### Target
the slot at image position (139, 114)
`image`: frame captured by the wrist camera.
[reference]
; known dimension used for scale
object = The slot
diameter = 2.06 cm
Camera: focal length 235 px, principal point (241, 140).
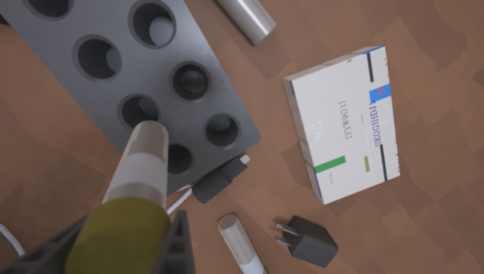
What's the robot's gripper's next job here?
Swing the gripped test tube's back end 7.4 deg left and 3.9 deg toward the top of the picture, pivoting on its leading end. Move the gripped test tube 6 mm left and 12 mm toward the top of the picture. Then slide it straight in.
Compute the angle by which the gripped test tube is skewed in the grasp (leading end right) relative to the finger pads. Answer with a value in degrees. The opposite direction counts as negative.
-13.1
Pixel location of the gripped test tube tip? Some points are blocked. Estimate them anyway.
(150, 136)
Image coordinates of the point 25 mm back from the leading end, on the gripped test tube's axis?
(146, 154)
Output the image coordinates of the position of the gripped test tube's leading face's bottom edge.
(152, 149)
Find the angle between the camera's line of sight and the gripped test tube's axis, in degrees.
21.6
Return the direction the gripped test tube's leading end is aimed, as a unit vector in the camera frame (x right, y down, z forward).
[-0.26, -0.37, 0.89]
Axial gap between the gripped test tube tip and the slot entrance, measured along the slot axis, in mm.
4 mm
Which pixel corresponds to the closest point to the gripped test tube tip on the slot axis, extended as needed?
(137, 116)
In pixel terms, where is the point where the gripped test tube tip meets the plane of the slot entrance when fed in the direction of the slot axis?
(152, 134)
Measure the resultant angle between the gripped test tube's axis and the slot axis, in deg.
8.4
